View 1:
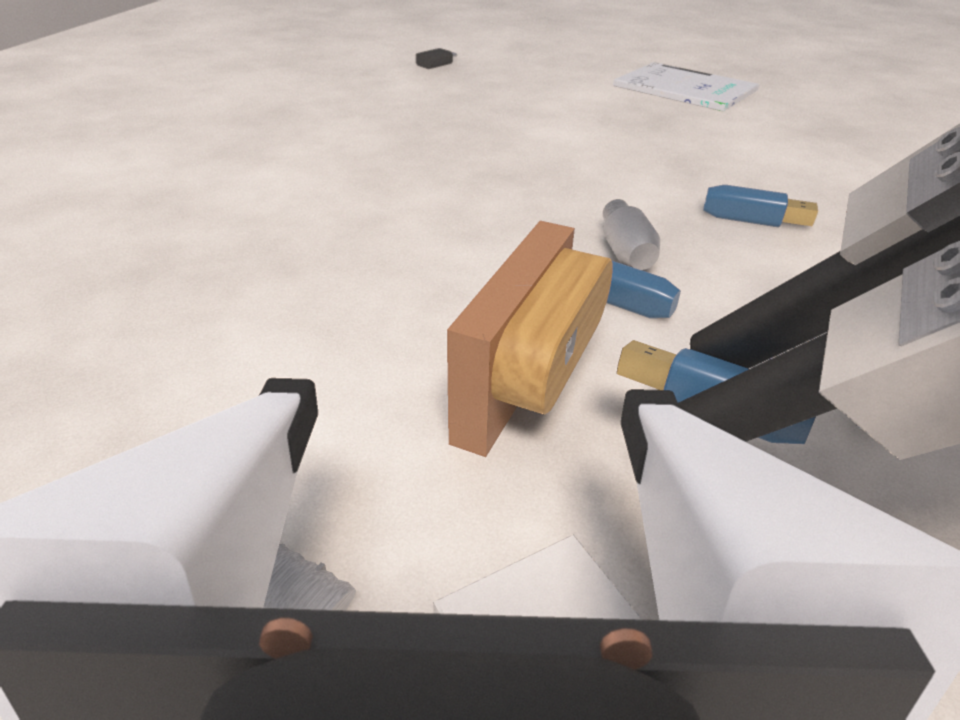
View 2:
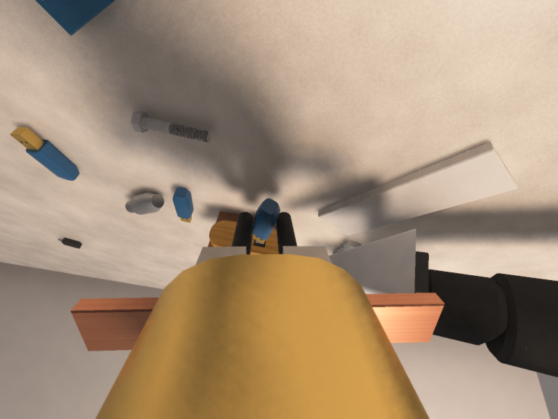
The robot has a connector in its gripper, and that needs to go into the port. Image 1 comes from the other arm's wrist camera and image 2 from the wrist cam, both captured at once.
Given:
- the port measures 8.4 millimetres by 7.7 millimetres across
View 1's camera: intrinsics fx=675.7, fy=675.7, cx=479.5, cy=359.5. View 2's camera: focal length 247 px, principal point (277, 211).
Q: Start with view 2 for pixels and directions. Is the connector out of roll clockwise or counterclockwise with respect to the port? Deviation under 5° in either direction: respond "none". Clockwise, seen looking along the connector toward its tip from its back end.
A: Clockwise
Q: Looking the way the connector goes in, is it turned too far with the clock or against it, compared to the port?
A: With it
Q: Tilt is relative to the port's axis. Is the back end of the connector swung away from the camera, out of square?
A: No
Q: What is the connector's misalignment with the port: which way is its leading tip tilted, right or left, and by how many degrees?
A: Left, 7 degrees
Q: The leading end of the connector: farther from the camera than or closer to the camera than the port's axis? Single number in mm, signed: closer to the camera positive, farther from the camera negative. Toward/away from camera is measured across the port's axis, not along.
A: 2
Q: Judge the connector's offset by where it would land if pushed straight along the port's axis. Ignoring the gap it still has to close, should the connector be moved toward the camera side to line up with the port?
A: No
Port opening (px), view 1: (570, 347)
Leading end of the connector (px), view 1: (623, 357)
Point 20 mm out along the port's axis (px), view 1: (650, 369)
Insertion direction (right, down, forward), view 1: [-0.91, -0.27, 0.31]
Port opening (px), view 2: (260, 241)
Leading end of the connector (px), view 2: (260, 237)
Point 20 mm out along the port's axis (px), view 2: (259, 229)
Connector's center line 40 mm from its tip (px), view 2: (269, 208)
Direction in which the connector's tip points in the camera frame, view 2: [-0.17, 0.47, 0.87]
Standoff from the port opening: 13 mm
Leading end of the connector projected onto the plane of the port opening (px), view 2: (260, 244)
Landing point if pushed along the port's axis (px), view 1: (570, 342)
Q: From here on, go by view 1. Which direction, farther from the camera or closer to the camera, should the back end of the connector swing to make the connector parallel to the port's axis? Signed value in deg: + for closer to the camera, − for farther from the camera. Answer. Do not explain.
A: -6
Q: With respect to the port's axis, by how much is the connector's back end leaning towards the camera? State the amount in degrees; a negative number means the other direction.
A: 6
